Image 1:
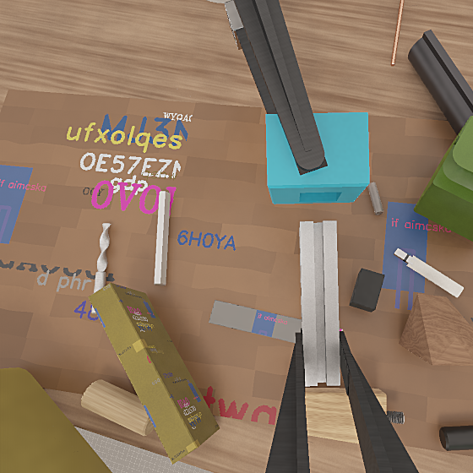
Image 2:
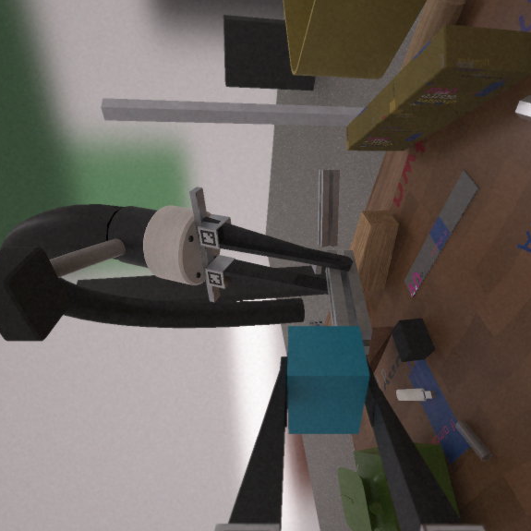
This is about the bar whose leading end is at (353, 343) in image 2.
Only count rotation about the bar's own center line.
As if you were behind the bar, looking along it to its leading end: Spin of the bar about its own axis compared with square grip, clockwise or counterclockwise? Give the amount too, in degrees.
0°

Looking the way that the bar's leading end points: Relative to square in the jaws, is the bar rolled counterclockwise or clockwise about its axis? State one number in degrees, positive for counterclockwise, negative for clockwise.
0
